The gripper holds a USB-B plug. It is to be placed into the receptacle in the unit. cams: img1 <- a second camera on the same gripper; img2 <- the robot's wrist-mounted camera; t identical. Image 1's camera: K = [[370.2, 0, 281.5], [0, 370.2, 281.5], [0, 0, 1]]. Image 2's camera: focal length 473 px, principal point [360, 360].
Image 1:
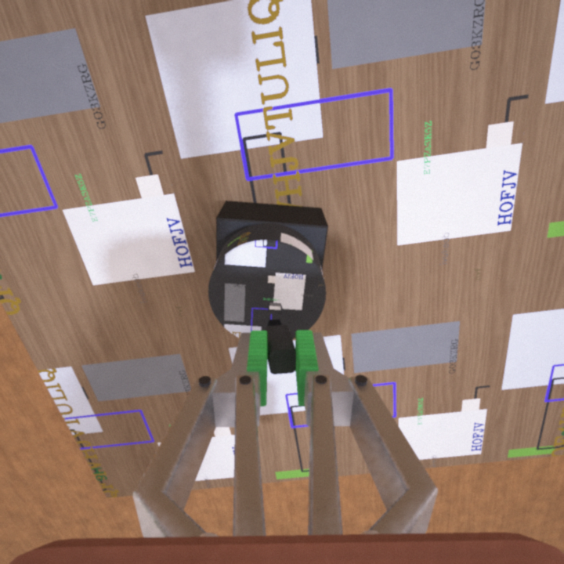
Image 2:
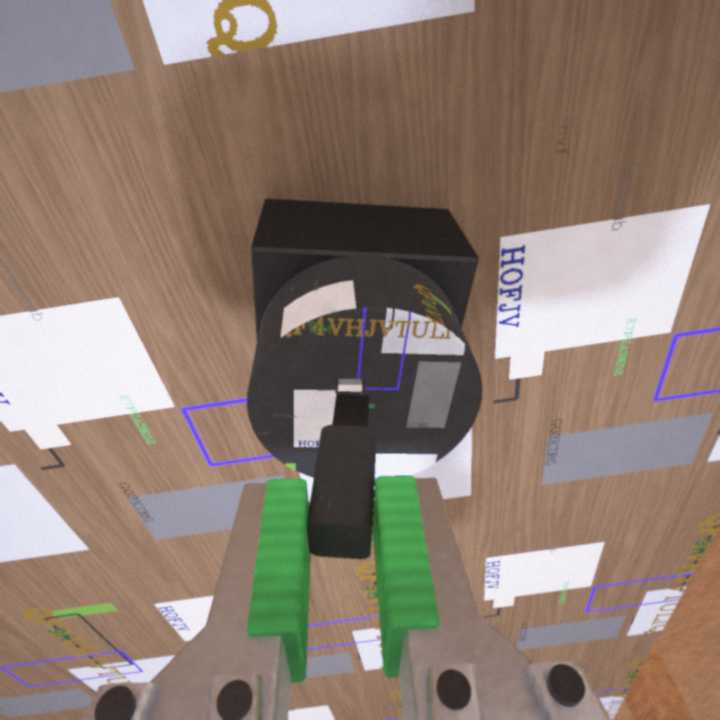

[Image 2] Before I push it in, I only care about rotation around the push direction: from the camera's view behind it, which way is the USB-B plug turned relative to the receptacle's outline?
Counterclockwise
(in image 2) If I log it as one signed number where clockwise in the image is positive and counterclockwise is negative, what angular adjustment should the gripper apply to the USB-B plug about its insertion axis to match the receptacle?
4°
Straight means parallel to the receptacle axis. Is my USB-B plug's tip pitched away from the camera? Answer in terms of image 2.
No.
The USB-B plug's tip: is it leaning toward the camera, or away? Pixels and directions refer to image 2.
toward
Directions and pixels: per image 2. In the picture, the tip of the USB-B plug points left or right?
right
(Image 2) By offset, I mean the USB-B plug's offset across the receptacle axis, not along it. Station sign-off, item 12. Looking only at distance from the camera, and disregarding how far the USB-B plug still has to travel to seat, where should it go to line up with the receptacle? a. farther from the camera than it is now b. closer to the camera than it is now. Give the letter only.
a
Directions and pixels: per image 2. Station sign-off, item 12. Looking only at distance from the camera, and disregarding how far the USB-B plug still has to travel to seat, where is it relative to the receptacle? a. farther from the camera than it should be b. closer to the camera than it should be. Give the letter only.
b
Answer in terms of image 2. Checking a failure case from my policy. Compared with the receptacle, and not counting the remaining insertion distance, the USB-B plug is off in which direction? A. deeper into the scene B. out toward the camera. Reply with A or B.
B
